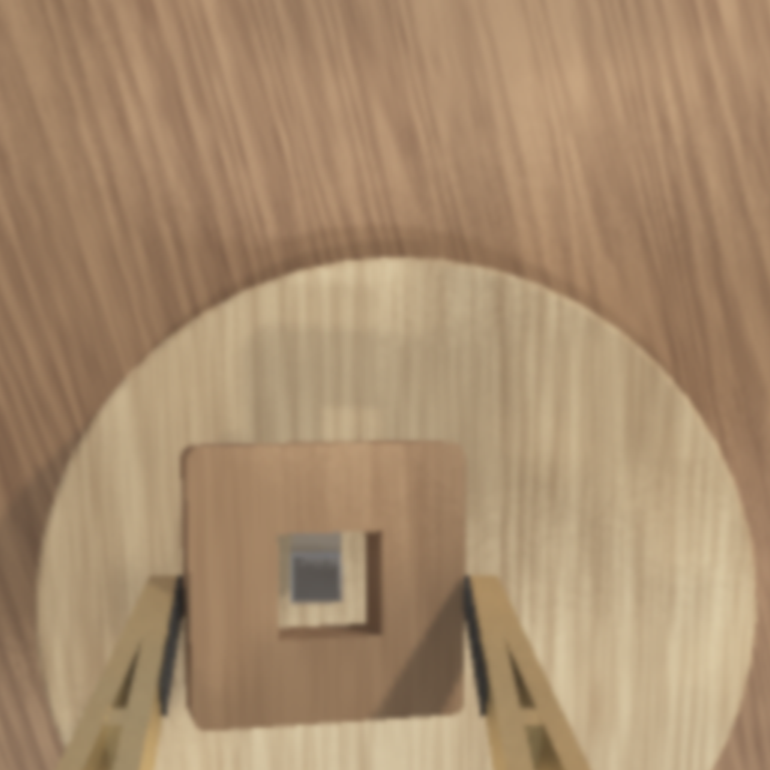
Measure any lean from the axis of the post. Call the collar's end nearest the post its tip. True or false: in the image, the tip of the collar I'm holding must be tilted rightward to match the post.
True
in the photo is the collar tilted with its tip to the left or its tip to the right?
left
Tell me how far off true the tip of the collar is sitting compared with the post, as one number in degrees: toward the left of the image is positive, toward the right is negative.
12°
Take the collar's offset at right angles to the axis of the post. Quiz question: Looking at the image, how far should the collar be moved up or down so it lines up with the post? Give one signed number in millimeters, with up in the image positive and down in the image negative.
-4.0 mm
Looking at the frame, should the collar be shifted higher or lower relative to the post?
Lower
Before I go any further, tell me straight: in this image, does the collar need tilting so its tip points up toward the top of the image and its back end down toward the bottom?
Yes
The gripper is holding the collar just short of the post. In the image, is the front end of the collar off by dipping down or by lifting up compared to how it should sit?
down
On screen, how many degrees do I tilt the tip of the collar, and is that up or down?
5°, up
